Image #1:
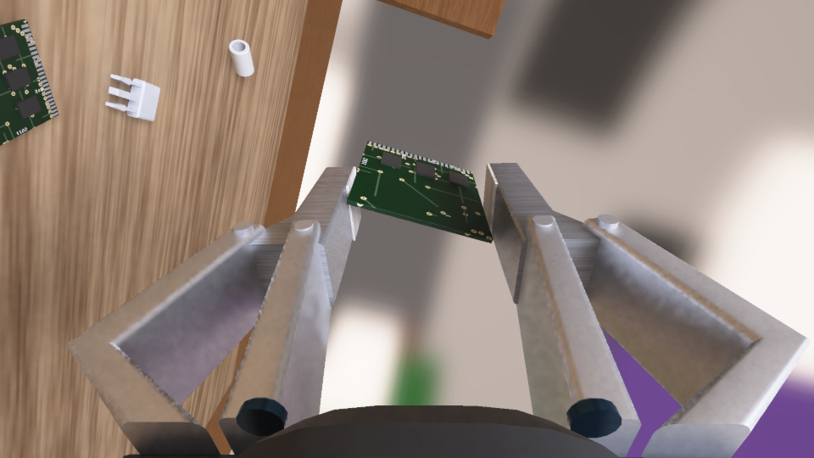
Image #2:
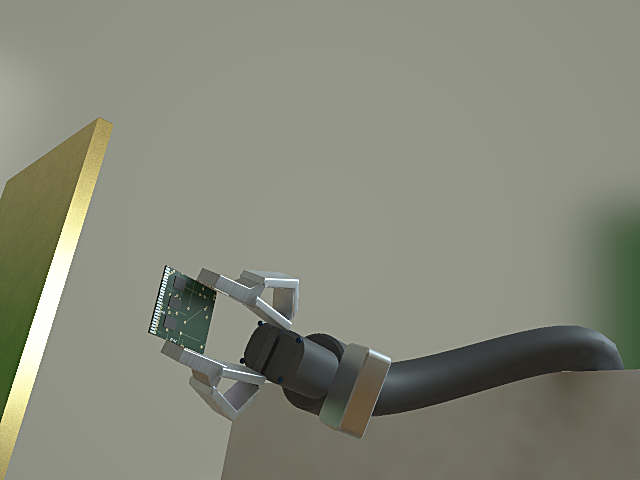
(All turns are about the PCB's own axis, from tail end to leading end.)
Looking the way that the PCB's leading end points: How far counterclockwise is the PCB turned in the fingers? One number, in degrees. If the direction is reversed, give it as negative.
-19

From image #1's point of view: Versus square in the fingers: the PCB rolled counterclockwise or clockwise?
Clockwise

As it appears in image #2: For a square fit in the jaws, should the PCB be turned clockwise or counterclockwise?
Clockwise

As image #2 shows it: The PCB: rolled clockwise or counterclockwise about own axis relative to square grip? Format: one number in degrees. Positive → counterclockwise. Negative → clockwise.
19
